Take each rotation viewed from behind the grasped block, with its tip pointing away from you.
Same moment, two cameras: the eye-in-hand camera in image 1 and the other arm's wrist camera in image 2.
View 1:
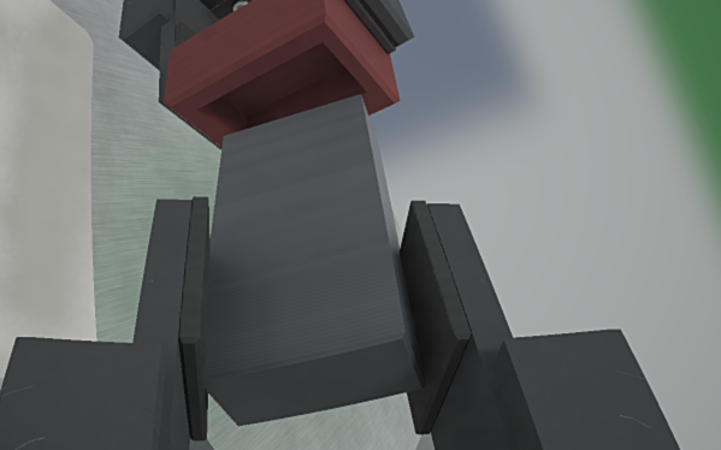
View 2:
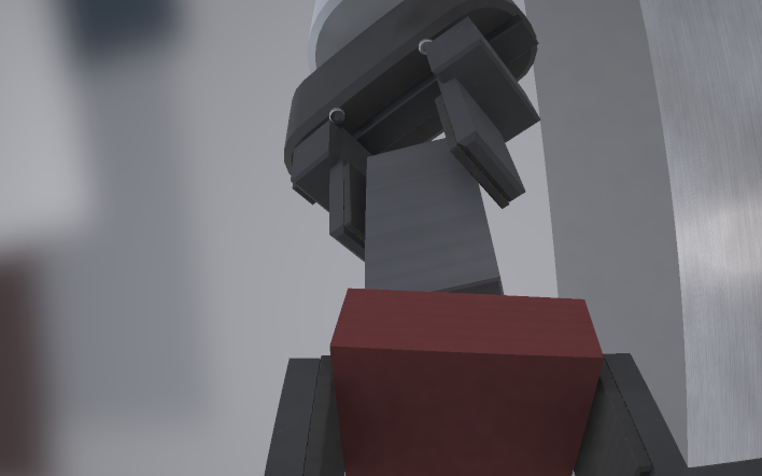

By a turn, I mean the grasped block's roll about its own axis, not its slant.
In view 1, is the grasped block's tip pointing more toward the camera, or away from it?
Away
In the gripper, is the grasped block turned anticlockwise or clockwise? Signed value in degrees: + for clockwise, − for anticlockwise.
-24
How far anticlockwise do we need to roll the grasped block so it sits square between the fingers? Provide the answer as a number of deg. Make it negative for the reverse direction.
-24
